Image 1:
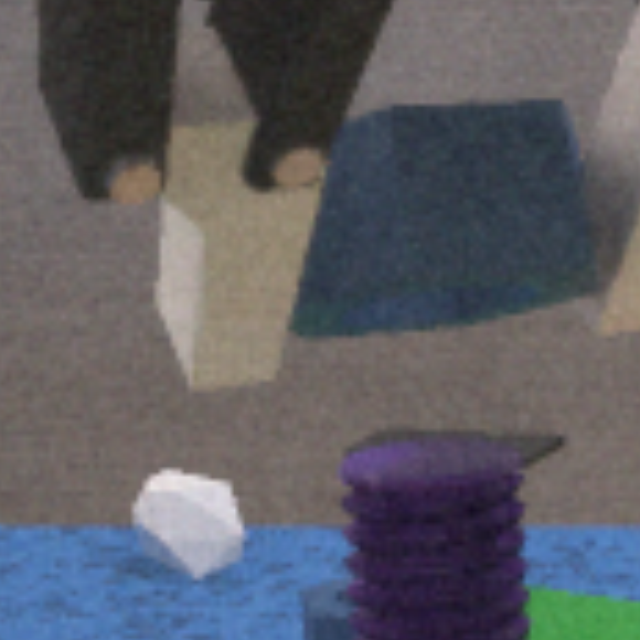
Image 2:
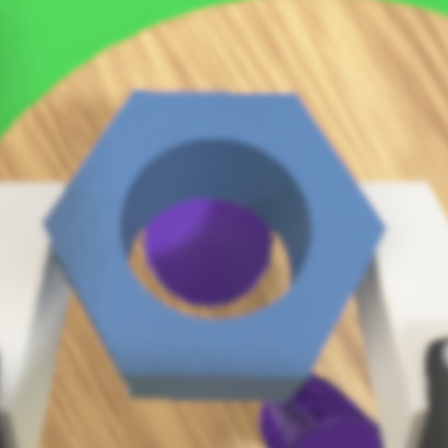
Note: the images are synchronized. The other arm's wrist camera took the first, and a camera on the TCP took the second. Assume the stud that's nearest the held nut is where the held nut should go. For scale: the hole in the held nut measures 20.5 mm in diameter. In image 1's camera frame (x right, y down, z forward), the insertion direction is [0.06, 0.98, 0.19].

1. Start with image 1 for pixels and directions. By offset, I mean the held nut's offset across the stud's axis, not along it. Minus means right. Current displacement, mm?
-2 mm

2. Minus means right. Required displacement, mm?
2 mm

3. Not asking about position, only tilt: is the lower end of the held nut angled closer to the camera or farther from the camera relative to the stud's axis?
closer

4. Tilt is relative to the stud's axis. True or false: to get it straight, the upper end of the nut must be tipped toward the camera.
True

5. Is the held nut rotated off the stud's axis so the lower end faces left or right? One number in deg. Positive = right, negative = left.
4.4

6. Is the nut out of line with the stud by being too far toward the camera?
Yes
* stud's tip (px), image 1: [429, 457]
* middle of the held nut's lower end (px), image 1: [439, 306]
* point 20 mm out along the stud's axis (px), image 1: [418, 269]
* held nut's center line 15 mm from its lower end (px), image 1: [419, 163]
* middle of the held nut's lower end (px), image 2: [209, 273]
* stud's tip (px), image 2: [208, 241]
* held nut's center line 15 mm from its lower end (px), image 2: [215, 231]
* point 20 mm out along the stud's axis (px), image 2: [208, 236]
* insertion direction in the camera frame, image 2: [0.00, 0.01, 1.00]
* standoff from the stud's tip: 1.7 cm
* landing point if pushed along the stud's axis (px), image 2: [209, 272]
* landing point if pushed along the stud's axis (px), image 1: [448, 464]

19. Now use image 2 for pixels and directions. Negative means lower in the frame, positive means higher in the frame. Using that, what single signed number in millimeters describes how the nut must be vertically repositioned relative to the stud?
+5 mm

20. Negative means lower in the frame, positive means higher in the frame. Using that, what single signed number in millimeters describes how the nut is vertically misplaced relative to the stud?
-5 mm

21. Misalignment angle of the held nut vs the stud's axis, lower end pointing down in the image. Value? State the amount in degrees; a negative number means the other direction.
17.8

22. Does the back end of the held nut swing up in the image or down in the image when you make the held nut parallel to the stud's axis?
down
